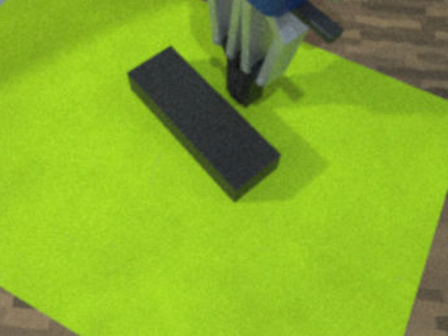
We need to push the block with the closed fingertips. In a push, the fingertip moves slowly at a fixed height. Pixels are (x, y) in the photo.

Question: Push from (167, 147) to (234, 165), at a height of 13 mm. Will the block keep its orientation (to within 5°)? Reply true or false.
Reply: false

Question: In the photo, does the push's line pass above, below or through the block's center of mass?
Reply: Below it

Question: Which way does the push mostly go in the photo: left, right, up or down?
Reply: right
